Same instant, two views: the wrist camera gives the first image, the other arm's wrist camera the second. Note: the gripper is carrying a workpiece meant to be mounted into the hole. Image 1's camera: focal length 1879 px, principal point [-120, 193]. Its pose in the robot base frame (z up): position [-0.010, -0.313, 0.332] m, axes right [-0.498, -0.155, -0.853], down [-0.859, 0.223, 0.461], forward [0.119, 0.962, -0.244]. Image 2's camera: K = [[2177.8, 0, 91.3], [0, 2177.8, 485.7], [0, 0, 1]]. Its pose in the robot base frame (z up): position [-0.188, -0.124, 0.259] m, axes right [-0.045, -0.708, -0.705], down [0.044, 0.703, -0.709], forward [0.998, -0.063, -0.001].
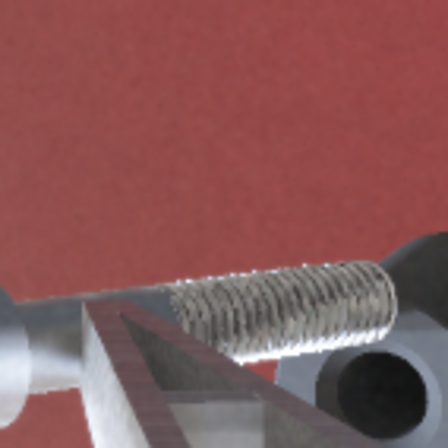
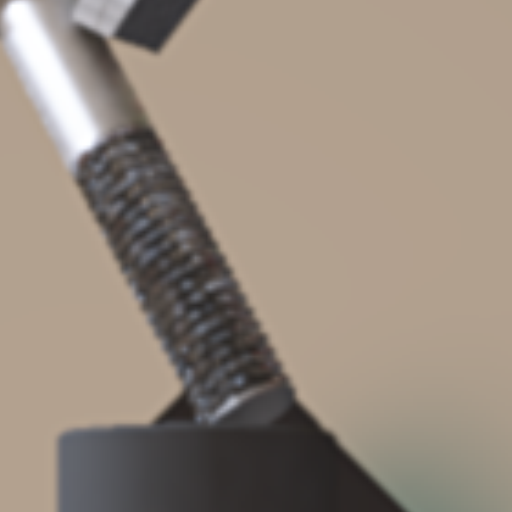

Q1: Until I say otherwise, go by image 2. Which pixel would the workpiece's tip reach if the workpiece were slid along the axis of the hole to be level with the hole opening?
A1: [253, 440]
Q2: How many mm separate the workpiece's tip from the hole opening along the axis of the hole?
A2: 2.0 mm
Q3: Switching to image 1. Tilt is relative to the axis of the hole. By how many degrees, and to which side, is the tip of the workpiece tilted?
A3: 31° to the right
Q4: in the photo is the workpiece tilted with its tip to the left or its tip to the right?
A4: right
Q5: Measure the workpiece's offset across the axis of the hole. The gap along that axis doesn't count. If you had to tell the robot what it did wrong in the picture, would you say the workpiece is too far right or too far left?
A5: I'd say it's too far left.
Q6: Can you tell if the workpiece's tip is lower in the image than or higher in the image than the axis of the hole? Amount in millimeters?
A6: 10.1 mm higher
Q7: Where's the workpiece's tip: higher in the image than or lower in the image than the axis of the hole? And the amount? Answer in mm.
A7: 10.1 mm higher
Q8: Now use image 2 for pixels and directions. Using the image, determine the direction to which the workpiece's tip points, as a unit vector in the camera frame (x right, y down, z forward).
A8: [0.42, 0.85, -0.33]
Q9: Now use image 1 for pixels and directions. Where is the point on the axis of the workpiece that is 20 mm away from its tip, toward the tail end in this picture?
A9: [202, 323]
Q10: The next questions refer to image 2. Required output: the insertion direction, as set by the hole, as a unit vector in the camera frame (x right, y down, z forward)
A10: [0.00, 1.00, -0.04]
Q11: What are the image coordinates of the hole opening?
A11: [196, 432]
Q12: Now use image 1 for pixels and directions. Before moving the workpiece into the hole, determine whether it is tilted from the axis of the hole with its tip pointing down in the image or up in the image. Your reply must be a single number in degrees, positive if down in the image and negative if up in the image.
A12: 1
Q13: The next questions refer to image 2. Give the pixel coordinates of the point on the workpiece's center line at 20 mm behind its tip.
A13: [142, 206]
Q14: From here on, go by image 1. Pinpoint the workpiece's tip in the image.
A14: [369, 300]
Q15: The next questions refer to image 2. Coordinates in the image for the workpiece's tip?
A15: [253, 414]
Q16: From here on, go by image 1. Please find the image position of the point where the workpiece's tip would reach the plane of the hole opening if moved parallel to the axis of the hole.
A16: [375, 295]
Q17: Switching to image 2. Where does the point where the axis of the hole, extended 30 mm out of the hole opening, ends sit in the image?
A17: [195, 26]
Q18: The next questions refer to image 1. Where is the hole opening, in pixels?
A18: [377, 400]
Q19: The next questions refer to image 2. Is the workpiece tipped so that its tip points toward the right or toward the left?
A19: Its tip points toward the right.
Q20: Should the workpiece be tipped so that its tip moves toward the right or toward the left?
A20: Its tip should move toward the left.
